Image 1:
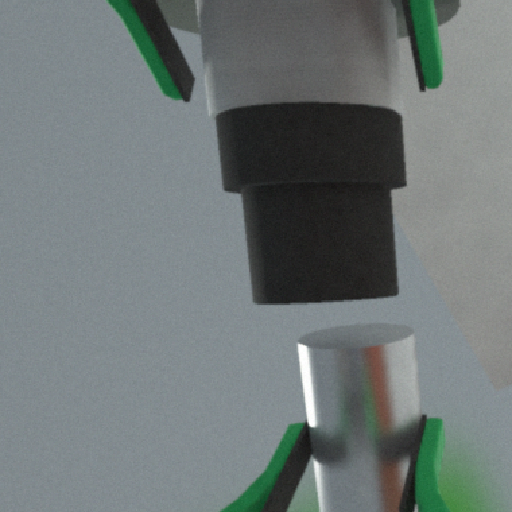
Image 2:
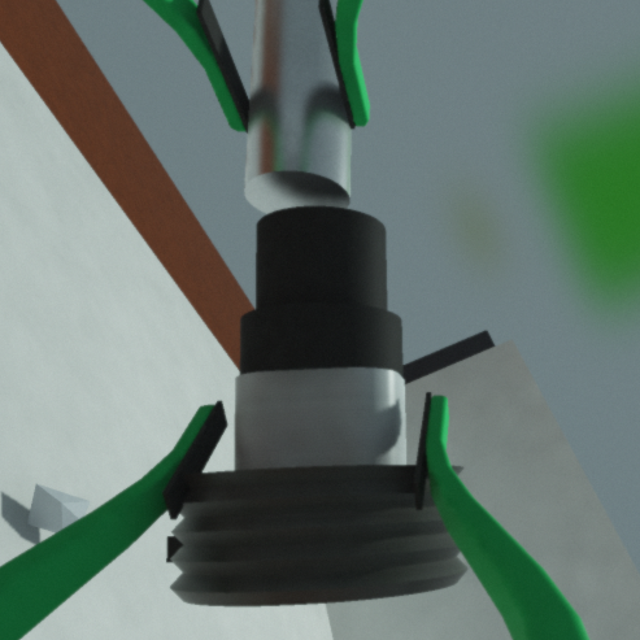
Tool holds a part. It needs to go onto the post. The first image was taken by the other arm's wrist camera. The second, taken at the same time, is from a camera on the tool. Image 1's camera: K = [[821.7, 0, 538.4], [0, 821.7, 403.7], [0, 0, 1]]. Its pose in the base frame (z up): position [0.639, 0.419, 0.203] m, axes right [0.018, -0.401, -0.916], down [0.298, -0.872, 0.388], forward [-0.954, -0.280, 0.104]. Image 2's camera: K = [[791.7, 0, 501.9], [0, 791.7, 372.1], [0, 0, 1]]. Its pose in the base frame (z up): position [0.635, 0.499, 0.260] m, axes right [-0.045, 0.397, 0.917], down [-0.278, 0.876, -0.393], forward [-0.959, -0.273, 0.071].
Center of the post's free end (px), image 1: (356, 335)
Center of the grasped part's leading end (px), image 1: (327, 299)
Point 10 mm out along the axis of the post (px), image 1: (350, 284)
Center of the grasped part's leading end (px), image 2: (322, 228)
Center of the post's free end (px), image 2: (298, 197)
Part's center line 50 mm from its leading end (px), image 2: (323, 459)
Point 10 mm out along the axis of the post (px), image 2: (296, 239)
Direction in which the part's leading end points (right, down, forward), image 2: [-0.04, -0.99, 0.16]
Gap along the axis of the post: 7.1 mm
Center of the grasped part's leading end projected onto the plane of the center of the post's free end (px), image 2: (322, 199)
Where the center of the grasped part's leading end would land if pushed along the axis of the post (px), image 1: (331, 335)
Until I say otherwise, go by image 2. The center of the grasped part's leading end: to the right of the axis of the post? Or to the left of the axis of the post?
Right
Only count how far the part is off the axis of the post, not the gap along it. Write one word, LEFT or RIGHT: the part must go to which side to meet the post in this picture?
LEFT
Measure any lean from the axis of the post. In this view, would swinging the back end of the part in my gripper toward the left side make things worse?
No
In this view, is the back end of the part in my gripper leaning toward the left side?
No
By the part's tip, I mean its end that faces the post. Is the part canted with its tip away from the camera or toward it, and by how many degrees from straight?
Tip toward the camera, 7°
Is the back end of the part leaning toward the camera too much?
No
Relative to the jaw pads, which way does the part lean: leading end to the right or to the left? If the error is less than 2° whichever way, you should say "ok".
ok
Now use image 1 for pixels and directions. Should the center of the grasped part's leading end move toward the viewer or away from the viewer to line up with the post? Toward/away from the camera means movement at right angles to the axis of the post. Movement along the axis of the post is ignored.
Toward
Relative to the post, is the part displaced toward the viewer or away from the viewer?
Away from the viewer
